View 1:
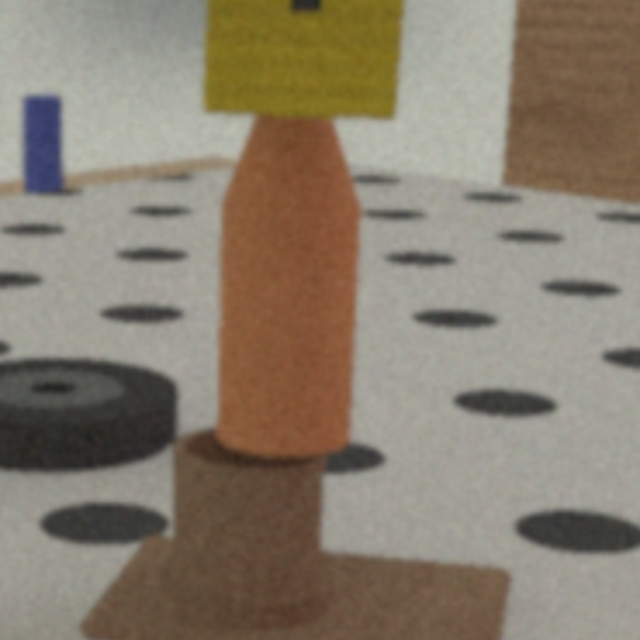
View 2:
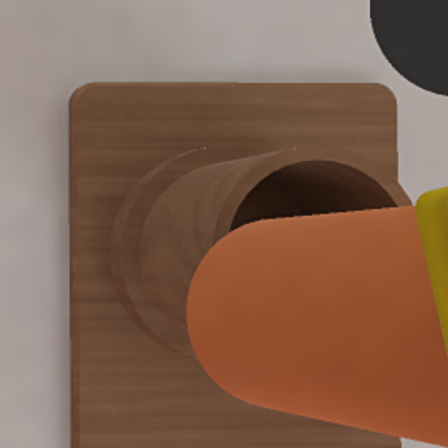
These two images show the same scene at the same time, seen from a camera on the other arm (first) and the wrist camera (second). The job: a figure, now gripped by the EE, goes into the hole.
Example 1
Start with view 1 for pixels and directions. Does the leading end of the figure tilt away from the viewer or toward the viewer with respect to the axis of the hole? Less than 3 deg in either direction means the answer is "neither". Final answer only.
neither

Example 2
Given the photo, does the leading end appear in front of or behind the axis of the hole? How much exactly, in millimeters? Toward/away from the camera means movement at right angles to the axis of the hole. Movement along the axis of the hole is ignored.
In front, 6.7 mm

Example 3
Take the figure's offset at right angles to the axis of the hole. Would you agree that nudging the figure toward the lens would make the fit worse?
Yes

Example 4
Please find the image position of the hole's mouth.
[249, 446]

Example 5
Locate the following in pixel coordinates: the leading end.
[283, 440]

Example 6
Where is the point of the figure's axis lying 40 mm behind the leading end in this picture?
[293, 129]

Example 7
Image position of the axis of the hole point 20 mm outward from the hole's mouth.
[253, 301]

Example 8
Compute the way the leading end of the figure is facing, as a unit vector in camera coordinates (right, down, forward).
[-0.01, 0.94, 0.33]

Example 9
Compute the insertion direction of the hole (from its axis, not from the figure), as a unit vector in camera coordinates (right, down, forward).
[-0.01, 0.93, 0.36]

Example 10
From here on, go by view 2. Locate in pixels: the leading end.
[275, 313]

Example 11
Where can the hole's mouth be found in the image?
[318, 252]

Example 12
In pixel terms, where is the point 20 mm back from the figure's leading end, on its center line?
[417, 321]

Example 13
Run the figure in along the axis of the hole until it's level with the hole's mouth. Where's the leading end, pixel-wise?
[260, 311]

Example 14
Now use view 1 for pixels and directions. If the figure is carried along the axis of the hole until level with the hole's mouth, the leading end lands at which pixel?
[282, 461]

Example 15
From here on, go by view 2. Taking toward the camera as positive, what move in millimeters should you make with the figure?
-5.6 mm

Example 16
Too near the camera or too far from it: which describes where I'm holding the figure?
Too near the camera.
